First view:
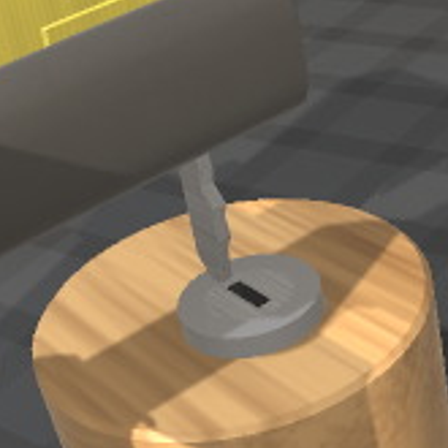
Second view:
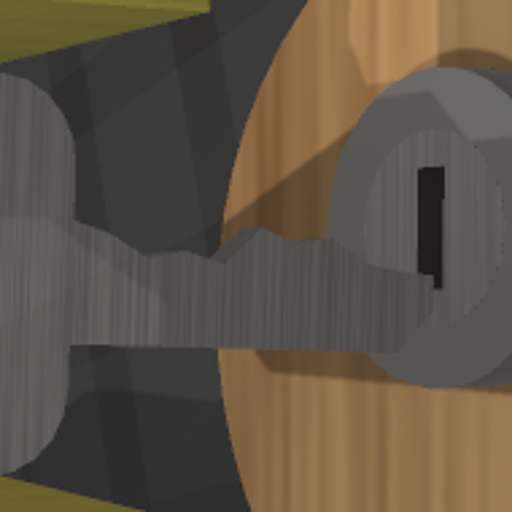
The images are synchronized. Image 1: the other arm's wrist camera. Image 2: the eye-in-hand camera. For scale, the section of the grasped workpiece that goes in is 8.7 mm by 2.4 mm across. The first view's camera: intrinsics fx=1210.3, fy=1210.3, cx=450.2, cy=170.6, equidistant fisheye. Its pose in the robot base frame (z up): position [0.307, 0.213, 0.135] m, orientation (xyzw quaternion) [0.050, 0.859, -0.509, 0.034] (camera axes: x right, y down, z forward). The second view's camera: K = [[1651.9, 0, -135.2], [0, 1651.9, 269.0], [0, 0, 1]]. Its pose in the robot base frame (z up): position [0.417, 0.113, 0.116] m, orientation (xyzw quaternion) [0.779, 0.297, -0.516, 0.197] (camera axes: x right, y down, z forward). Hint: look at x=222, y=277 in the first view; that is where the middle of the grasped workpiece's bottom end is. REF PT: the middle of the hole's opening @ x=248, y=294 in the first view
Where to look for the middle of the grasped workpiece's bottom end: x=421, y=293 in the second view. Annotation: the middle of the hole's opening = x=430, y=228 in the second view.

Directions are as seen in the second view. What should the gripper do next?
Swing the grasped workpiece's tail end 2.3 deg toward the bottom of the picture, pivoting on its tip. Shift the grasped workpiece 4.8 mm toward the top of the picture and 1.4 mm further from the camera. Then slide it straight in.
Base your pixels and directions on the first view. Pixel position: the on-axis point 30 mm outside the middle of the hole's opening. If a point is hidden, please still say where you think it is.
x=210, y=129
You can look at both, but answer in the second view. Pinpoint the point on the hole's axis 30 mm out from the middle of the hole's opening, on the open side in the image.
x=78, y=224
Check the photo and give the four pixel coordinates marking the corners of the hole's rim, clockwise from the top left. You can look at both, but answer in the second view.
x=417, y=168, x=444, y=166, x=444, y=290, x=417, y=289
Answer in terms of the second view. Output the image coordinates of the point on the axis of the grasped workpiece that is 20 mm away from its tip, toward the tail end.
x=188, y=283
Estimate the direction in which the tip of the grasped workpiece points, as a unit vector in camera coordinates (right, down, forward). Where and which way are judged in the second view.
[0.92, 0.04, 0.39]
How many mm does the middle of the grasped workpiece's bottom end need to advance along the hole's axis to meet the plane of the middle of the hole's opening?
2.1 mm
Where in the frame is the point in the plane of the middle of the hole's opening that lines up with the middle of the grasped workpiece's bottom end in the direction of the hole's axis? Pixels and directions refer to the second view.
x=444, y=293
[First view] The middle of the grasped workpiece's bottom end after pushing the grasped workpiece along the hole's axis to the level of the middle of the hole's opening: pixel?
x=224, y=287
